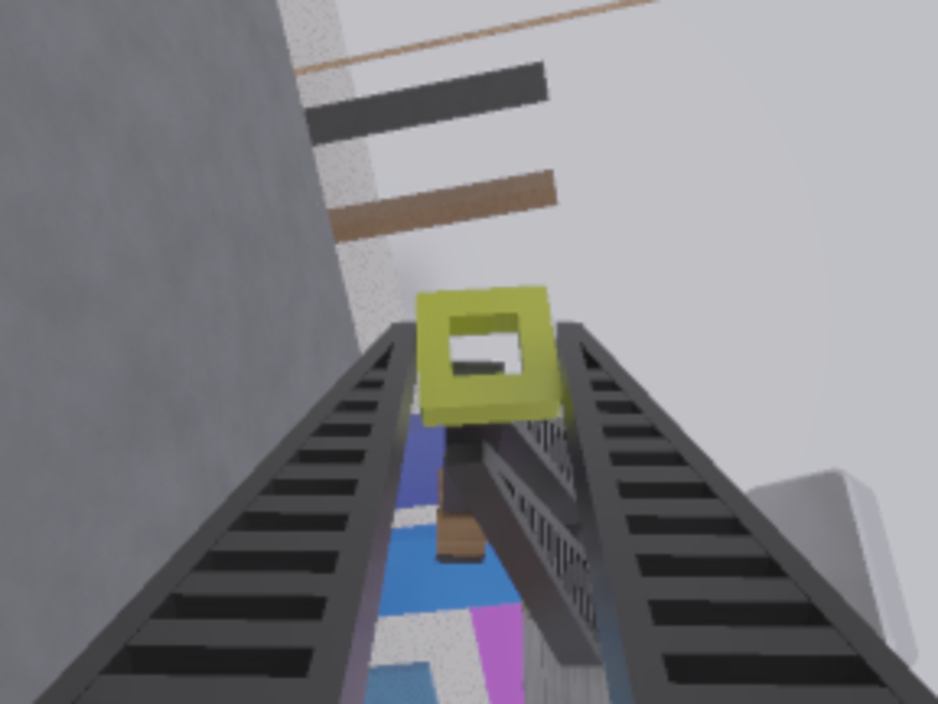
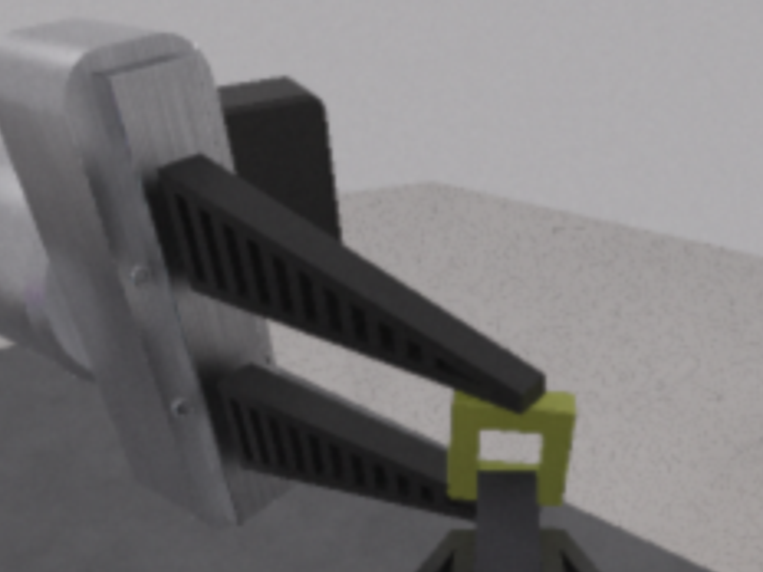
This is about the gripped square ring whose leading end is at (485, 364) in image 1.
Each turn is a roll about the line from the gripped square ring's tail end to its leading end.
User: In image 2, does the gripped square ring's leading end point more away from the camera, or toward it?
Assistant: toward
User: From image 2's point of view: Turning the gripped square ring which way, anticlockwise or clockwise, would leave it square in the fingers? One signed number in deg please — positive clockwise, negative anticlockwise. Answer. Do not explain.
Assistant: -4
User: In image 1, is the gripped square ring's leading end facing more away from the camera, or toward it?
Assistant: away
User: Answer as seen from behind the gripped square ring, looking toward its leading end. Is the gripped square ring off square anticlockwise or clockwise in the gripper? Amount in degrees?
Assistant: anticlockwise, 4°
